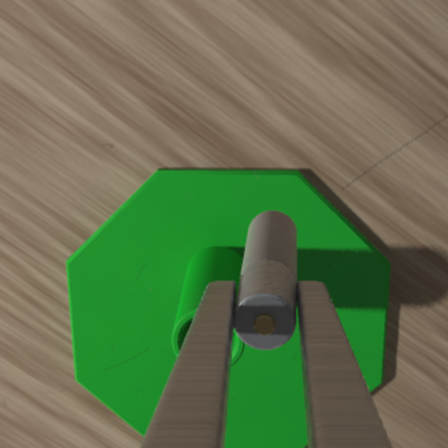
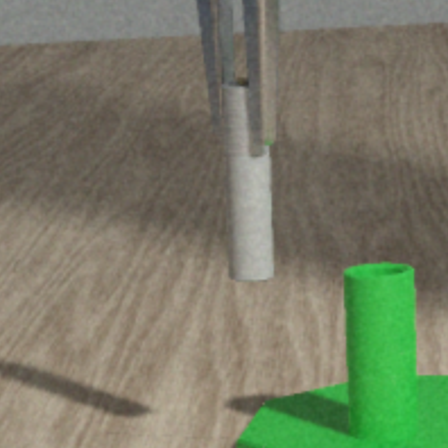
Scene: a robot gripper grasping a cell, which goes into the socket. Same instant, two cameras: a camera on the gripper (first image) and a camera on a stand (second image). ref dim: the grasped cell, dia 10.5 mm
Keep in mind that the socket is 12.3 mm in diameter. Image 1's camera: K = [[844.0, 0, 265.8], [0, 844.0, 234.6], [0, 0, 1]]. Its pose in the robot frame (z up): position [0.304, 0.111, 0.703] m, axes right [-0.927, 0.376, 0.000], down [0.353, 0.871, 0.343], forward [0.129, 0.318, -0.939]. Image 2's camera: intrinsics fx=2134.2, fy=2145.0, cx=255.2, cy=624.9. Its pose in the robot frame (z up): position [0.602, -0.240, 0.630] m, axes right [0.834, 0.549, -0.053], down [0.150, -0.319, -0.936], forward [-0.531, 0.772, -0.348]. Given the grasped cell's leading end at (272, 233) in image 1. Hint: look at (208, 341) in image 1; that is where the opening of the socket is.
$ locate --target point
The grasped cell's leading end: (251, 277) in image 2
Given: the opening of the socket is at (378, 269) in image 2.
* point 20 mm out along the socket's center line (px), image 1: (201, 387)
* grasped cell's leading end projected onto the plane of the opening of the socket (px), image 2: (251, 279)
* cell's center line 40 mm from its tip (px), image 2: (244, 101)
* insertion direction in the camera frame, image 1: [0.00, -0.34, 0.94]
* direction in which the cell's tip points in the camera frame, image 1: [0.04, -0.34, 0.94]
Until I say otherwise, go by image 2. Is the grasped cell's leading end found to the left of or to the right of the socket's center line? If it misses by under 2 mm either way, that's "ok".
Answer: left
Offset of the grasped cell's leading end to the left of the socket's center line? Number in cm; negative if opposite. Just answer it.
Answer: 3.0
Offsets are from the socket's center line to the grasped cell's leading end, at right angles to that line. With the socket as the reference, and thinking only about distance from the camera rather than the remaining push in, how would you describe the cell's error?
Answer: Closer to the camera than the target
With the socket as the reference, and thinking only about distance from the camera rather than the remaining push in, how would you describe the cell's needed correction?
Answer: Further from the camera
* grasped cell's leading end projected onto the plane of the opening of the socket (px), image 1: (272, 232)
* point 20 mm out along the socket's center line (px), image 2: (375, 183)
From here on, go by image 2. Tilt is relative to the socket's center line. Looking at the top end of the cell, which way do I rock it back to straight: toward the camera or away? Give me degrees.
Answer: Away from the camera, 2°
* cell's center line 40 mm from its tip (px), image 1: (265, 312)
